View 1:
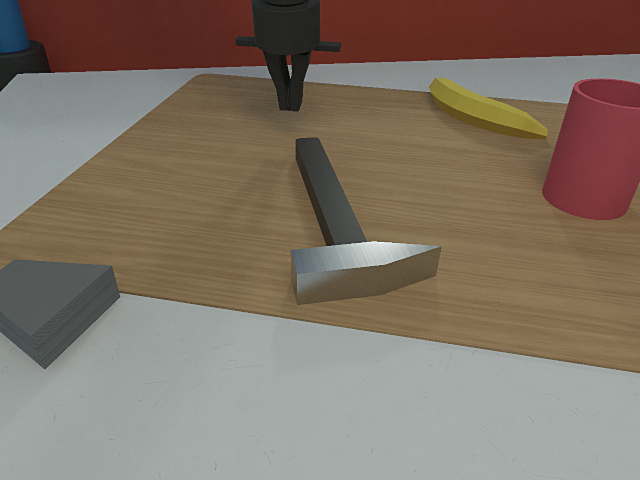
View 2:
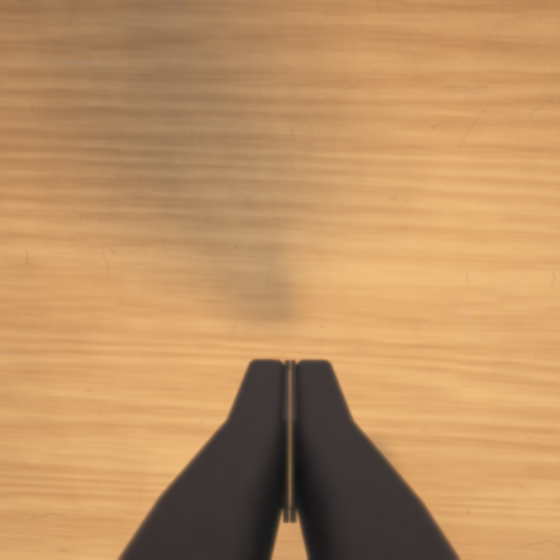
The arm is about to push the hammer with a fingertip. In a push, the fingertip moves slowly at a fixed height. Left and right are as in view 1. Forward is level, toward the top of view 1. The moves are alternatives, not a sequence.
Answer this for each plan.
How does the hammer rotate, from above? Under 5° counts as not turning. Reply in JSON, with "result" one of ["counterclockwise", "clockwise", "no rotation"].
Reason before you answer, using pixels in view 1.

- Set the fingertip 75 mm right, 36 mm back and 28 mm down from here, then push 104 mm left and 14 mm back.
Center of mass: (350, 260)
Path: (366, 146) to (259, 151)
Looking along the push, its line passes 187 mm right of the center of mass.
Pushing on the right turns it counterclockwise.
Answer: {"result": "counterclockwise"}

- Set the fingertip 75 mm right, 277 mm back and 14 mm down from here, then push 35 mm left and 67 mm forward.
Center of mass: (350, 260)
Path: (396, 299) to (334, 234)
Looking along the push, its line passes 1 mm left of the center of mass.
That leaves almost no lever to turn it.
Answer: {"result": "no rotation"}

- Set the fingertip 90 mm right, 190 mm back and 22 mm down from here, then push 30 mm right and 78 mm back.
Center of mass: (350, 260)
Path: (402, 229) to (467, 301)
Looking along the push, its line passes 51 mm left of the center of mass.
Pushing on the left turns it clockwise.
Answer: {"result": "clockwise"}
